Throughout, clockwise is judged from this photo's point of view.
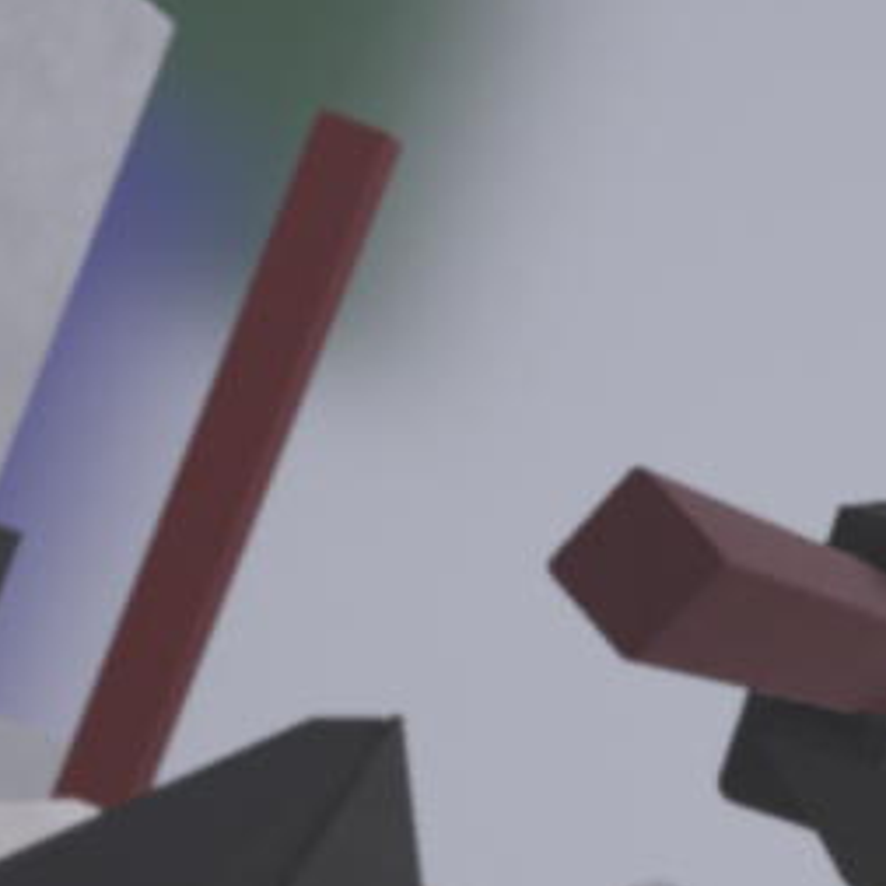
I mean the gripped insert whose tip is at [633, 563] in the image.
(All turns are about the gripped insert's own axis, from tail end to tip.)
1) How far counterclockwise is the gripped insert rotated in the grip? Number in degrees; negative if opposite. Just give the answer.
-29
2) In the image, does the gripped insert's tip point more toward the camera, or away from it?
Toward
